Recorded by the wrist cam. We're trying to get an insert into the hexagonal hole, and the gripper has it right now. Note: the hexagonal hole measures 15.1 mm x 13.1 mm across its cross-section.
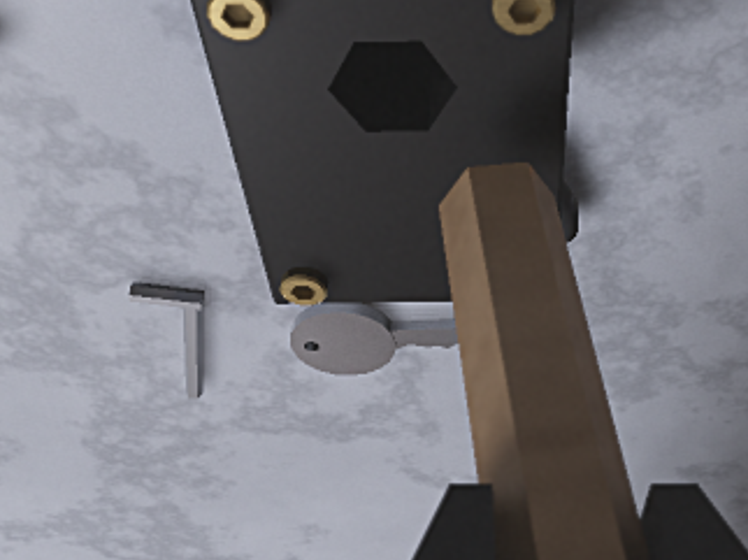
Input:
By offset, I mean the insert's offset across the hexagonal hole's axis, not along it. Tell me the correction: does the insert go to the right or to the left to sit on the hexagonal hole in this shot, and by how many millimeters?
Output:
To the left, 12 millimeters
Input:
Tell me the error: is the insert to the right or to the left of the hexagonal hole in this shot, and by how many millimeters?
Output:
To the right, 12 millimeters
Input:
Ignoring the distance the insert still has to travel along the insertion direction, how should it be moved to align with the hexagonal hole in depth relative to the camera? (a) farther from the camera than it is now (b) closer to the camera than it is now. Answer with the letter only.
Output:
b
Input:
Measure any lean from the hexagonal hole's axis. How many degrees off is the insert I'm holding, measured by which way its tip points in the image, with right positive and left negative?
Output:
-7°
